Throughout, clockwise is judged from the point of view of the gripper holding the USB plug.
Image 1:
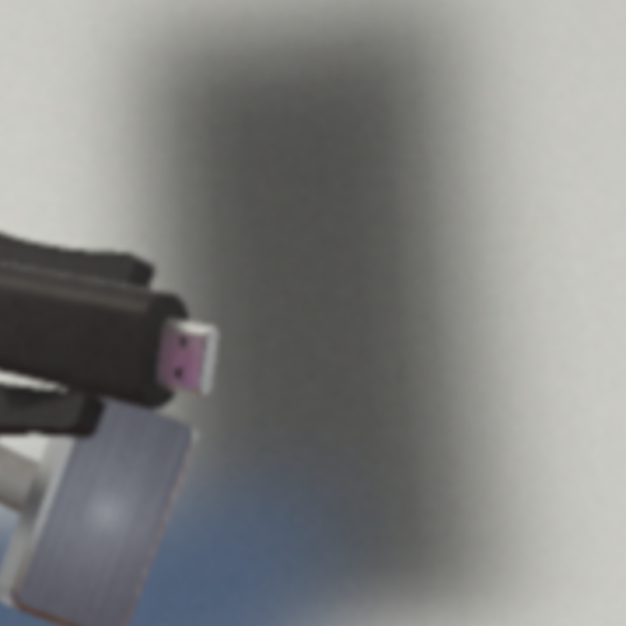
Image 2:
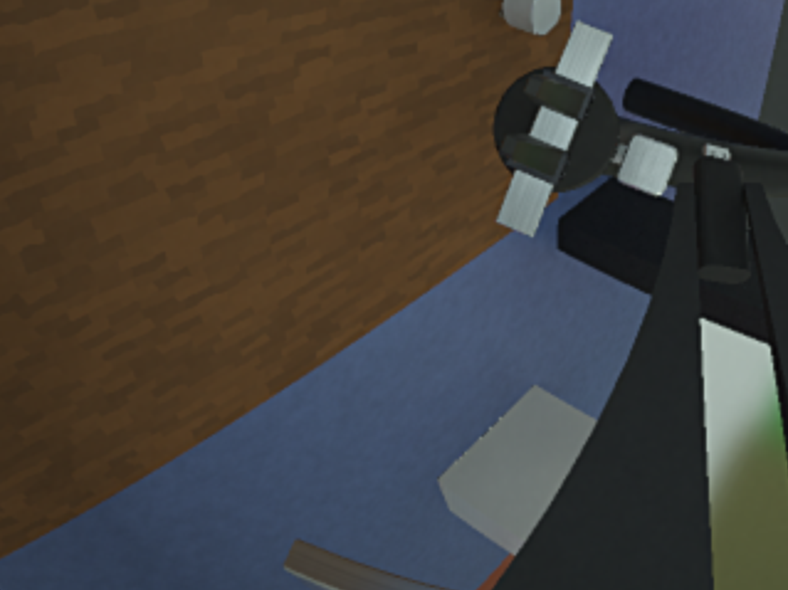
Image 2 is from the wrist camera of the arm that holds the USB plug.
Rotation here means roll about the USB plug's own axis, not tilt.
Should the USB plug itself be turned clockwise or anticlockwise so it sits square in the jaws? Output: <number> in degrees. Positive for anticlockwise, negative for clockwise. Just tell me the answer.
20
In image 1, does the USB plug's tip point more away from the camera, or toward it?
Toward
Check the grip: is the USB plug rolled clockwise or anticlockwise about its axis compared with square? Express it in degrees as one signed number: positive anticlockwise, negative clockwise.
-20
